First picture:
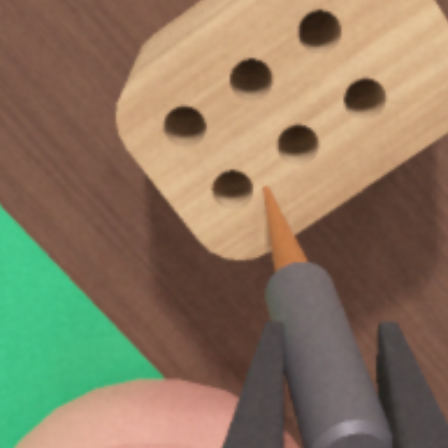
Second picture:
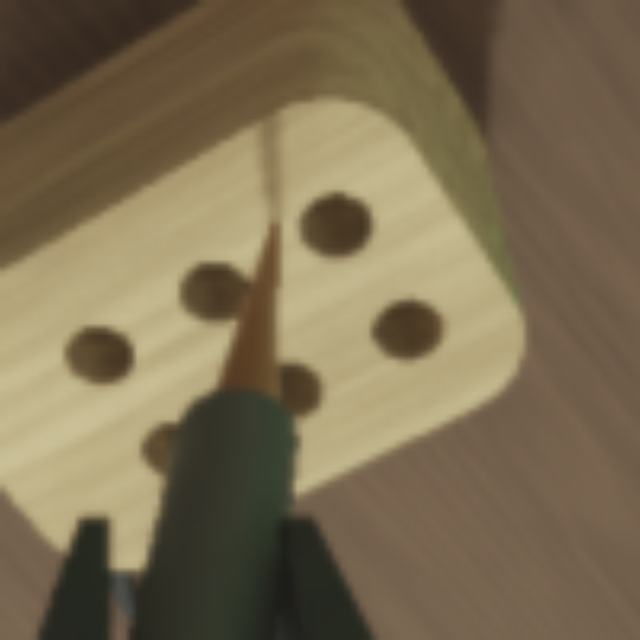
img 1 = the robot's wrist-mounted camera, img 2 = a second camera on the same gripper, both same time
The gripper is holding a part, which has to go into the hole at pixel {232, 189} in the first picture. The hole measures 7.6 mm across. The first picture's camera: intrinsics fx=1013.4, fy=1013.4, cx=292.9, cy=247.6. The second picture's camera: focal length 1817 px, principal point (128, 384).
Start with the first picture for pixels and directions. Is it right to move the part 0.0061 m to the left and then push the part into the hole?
No. Swing the part's back end 4.3 degrees to the left and 4.2 degrees toward the viewer, pivoting on its tip. Then make that move, and push it straight in.
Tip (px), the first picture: (266, 188)
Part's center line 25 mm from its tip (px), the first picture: (284, 245)
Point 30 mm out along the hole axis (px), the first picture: (234, 249)
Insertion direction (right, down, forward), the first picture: [-0.06, -0.36, 0.93]
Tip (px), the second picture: (275, 227)
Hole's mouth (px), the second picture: (336, 226)
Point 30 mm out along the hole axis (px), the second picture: (346, 393)
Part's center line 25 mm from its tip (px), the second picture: (254, 345)
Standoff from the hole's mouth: 0.0002 m
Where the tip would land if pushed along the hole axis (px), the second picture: (275, 226)
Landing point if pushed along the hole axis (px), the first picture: (265, 188)
